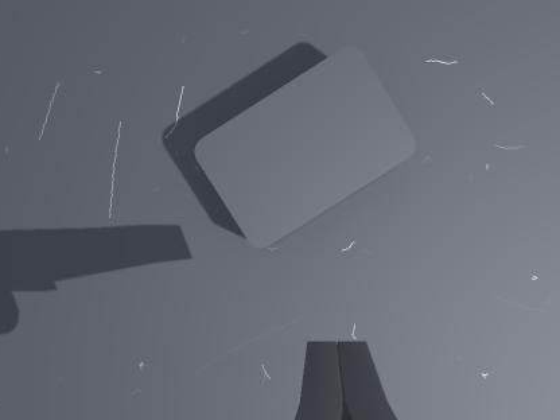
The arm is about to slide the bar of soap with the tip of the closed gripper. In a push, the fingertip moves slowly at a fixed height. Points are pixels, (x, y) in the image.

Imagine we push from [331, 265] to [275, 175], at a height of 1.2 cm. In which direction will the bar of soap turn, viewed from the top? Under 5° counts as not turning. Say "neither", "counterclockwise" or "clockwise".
clockwise
